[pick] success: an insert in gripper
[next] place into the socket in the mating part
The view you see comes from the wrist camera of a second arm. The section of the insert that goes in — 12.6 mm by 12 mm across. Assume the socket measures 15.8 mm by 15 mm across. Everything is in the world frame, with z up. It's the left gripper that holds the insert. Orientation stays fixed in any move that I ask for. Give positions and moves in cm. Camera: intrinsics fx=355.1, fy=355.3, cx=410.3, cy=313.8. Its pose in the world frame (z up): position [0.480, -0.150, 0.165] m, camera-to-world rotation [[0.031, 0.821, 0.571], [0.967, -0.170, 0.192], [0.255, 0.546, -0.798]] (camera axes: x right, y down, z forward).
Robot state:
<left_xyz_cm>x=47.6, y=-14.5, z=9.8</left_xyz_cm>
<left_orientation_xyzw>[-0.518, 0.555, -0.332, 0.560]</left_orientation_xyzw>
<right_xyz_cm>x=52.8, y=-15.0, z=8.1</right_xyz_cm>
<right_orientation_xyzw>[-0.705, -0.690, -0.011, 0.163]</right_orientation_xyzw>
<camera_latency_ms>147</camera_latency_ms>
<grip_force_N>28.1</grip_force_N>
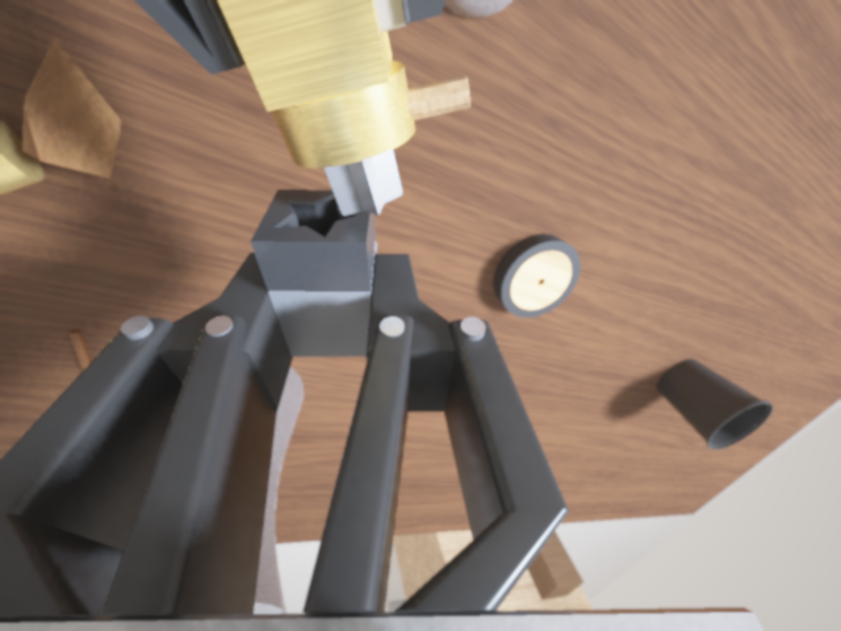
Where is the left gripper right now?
x=47.6, y=-14.5, z=9.8

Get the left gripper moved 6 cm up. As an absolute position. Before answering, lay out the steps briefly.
Now at x=47.6, y=-14.5, z=9.8
Move by x=0.0, y=0.0, z=6.0
x: 47.6 + 0.0 = 47.6
y: -14.5 + 0.0 = -14.5
z: 9.8 + 6.0 = 15.8
=> x=47.6, y=-14.5, z=15.8
